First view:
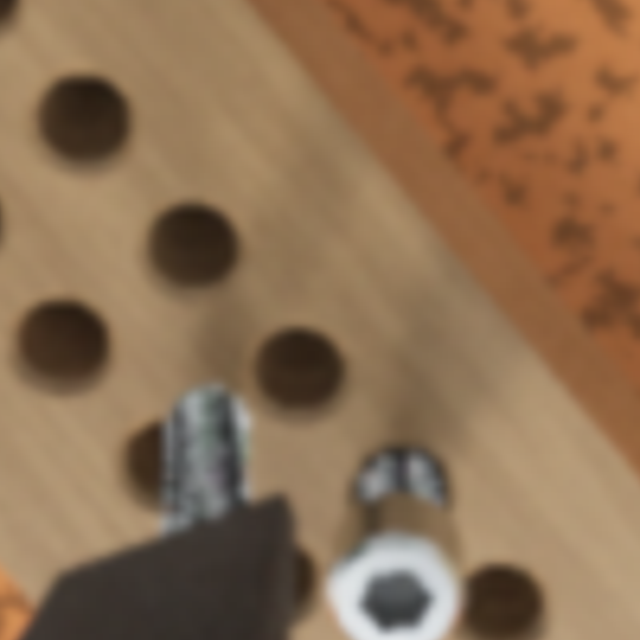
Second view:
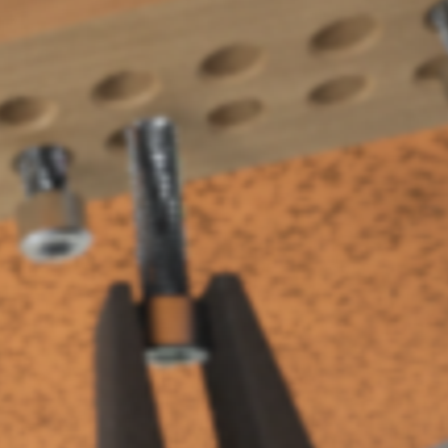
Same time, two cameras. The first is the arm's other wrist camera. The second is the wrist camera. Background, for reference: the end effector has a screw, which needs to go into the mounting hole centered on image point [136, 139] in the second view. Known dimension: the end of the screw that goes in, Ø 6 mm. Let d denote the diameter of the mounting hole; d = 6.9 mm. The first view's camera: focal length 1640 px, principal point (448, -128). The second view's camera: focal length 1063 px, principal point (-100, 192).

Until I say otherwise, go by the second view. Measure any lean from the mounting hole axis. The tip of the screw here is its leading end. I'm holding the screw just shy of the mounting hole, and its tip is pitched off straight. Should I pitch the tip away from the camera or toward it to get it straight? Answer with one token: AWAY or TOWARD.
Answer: AWAY

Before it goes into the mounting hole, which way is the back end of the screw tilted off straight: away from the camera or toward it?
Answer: The back end is tilted 4° away from the camera.

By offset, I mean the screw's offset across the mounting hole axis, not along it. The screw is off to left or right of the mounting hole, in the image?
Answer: Right

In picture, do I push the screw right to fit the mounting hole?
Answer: No

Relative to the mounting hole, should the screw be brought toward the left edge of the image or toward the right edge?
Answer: It should be brought toward the left edge.

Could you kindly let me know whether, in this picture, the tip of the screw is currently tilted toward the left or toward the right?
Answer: The tip is tilted toward the right.

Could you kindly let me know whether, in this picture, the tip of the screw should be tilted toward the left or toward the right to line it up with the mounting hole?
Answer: The tip should be tilted toward the left.

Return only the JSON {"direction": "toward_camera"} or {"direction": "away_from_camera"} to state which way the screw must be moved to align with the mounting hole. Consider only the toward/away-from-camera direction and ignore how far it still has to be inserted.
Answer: {"direction": "away_from_camera"}
